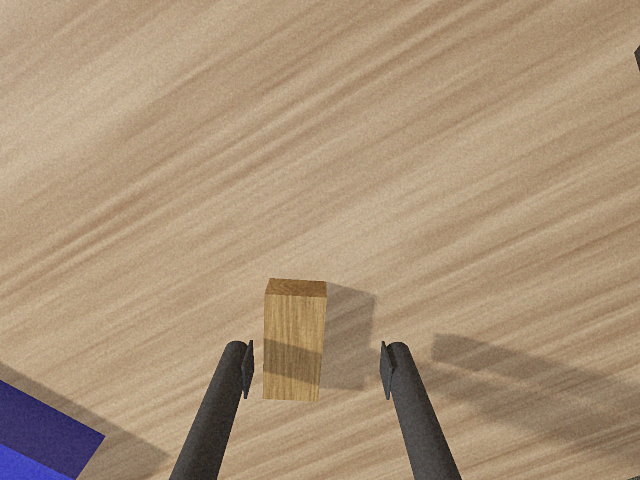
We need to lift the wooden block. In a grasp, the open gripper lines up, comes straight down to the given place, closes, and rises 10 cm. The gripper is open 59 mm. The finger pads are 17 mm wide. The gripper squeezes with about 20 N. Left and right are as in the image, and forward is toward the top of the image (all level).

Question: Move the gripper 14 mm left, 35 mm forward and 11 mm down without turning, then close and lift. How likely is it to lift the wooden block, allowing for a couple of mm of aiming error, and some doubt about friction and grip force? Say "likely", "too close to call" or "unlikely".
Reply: too close to call
